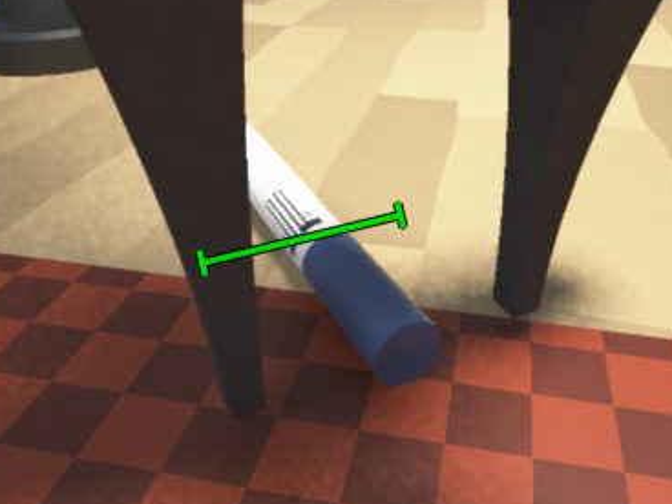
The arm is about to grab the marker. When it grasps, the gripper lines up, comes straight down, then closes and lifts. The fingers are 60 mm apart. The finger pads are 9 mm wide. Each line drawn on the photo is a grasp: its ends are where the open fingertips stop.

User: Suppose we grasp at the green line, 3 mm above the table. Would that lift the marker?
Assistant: Yes
